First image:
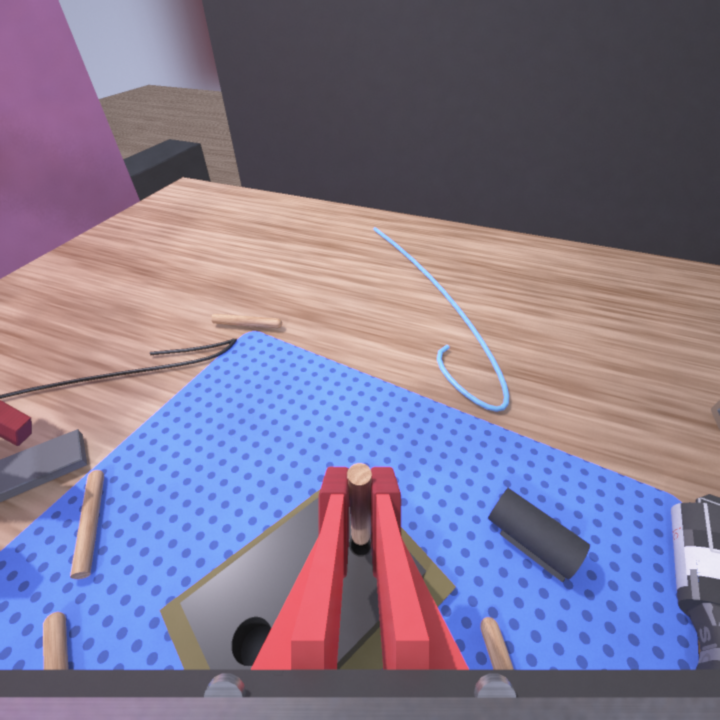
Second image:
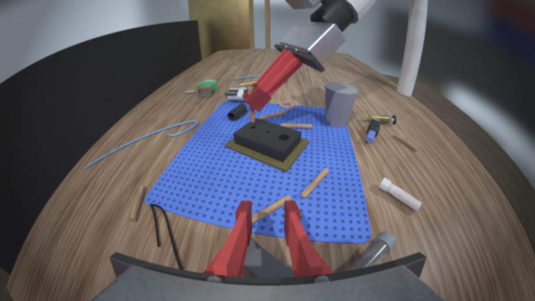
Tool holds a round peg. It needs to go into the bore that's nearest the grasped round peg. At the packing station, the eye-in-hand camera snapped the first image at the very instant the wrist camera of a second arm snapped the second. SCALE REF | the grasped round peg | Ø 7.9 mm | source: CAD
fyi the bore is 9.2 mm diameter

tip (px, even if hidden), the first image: [361, 537]
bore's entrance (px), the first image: [361, 544]
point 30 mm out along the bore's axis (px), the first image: [361, 516]
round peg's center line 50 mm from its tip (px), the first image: [359, 482]
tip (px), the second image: [252, 122]
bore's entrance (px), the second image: [252, 126]
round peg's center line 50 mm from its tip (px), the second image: [250, 91]
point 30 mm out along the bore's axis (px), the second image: [251, 109]
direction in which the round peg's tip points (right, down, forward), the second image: [0.00, 0.78, 0.62]
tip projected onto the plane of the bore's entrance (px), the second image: [252, 126]
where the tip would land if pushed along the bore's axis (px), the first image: [361, 544]

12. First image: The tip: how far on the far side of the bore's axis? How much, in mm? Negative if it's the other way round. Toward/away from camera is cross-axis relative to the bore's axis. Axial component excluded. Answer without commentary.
-0.1

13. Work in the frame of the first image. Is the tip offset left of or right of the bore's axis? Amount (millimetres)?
0.0 mm
